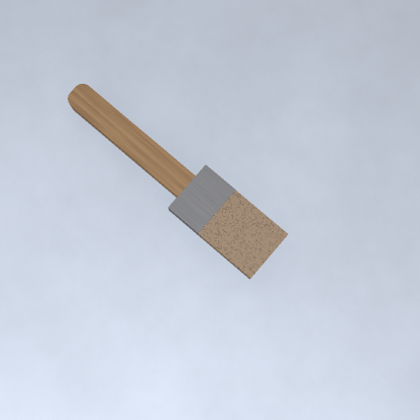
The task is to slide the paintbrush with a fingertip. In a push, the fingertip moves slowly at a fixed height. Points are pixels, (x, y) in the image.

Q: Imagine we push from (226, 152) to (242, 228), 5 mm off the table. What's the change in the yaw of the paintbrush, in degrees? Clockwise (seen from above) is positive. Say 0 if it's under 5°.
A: 14
